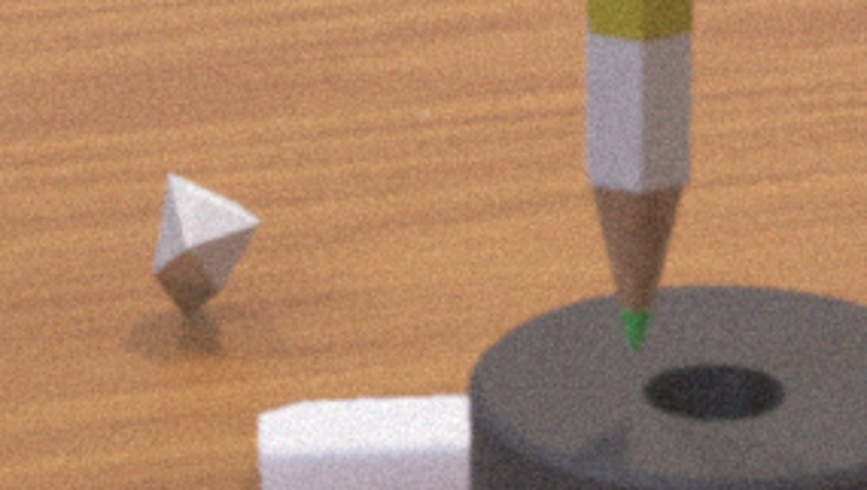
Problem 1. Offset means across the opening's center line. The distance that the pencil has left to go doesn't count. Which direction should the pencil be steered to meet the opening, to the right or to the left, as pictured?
It should be steered to the right.
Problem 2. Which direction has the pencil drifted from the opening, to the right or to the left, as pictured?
It has drifted to the left.
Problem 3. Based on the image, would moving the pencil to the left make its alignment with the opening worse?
Yes
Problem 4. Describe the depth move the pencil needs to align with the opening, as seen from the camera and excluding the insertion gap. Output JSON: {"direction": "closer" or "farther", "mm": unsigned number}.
{"direction": "farther", "mm": 2.9}
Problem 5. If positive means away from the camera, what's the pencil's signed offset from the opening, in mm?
-2.9 mm
